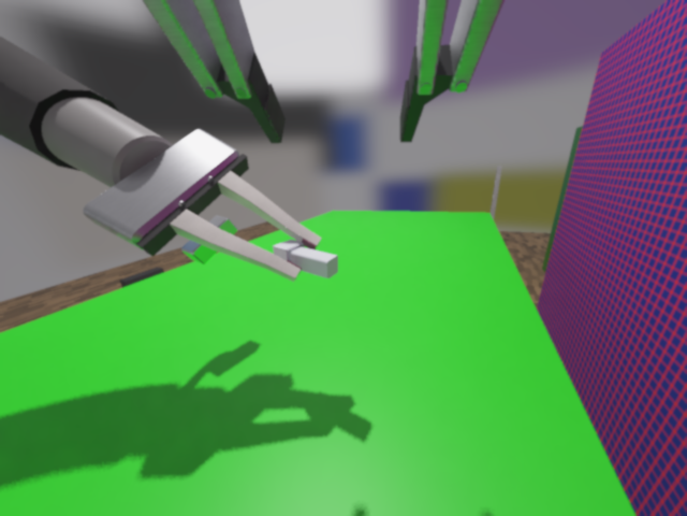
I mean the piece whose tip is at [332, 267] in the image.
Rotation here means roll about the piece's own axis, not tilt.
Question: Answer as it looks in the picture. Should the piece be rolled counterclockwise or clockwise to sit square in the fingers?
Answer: Counterclockwise

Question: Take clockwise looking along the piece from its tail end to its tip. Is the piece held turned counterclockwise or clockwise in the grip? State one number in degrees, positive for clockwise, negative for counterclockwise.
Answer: -31

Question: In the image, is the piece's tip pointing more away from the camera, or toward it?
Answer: Toward
